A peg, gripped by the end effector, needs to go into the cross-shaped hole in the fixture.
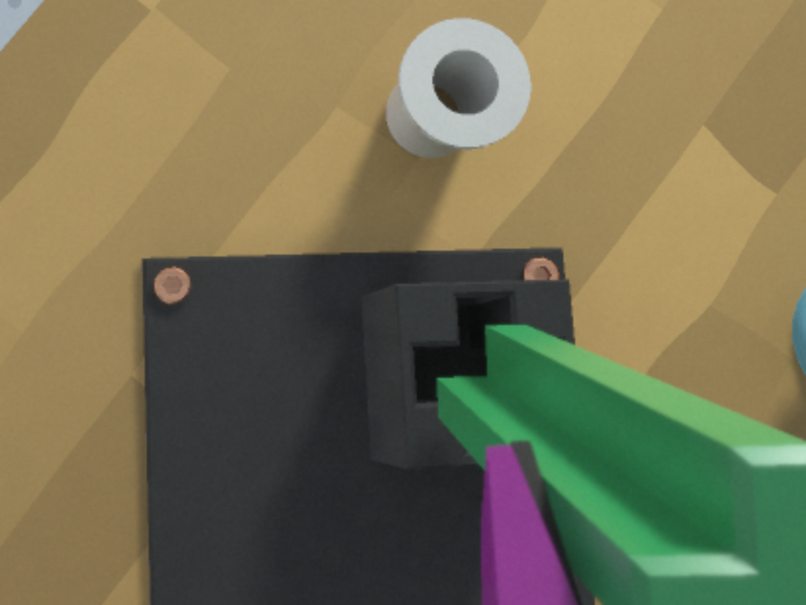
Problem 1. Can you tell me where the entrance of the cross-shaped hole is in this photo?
(490, 372)
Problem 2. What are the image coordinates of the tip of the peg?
(507, 395)
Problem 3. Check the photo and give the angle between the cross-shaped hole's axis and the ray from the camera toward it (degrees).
17°
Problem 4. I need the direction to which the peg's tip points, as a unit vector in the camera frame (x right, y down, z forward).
[0.05, 0.06, 1.00]
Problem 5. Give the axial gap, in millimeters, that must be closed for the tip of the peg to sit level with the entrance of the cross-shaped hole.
9.7 mm
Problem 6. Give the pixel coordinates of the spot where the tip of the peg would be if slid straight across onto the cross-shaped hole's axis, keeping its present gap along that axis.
(508, 371)
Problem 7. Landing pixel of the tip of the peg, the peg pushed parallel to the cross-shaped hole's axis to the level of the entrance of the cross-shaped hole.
(488, 394)
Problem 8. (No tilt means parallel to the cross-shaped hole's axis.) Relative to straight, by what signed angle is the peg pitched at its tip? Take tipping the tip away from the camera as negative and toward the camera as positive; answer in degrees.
-7°
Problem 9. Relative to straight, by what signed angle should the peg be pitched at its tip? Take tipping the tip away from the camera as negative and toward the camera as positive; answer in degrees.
+7°
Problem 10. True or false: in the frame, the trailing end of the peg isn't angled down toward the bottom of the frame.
False
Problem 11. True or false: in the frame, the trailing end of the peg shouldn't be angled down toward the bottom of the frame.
True
